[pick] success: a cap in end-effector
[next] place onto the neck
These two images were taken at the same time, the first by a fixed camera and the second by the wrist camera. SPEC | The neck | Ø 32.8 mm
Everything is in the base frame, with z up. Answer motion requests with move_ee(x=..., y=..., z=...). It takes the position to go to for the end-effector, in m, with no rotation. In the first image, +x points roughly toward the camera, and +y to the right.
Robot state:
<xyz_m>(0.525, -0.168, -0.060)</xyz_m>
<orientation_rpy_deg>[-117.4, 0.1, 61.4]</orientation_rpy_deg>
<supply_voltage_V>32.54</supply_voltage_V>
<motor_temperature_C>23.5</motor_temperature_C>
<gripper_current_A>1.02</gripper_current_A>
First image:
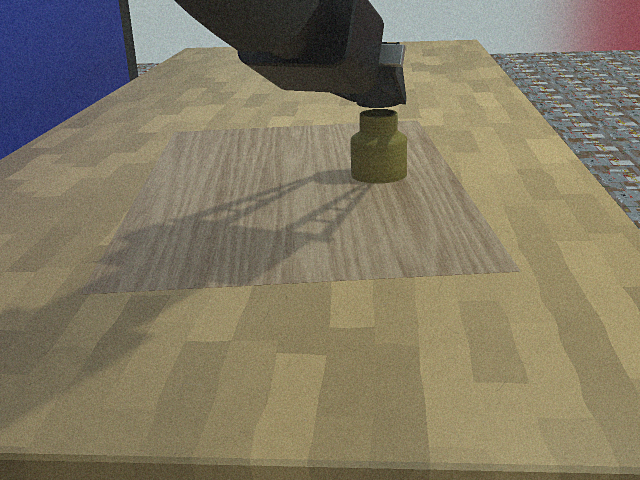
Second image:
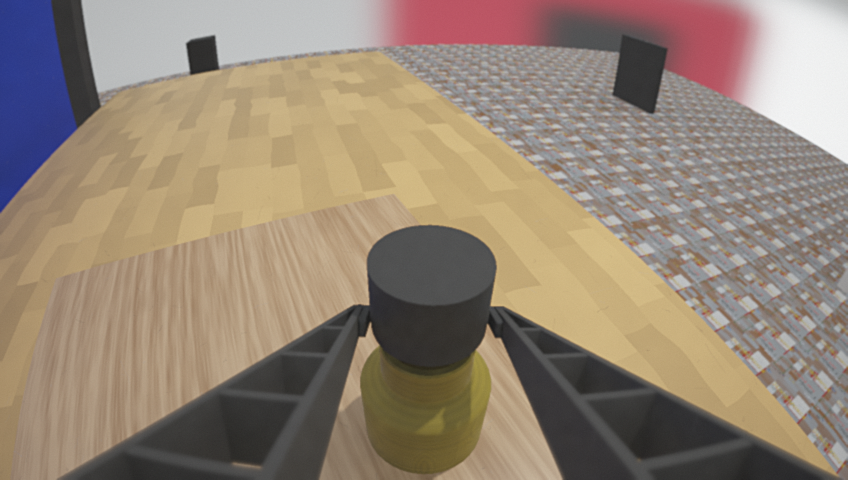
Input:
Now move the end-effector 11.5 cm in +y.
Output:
move_ee(x=0.525, y=-0.053, z=-0.060)

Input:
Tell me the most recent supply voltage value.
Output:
32.54 V
